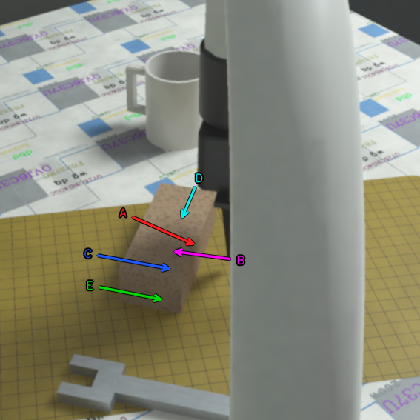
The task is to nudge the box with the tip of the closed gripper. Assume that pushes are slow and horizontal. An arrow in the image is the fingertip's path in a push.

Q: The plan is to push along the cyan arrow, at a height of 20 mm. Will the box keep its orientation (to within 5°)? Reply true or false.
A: true
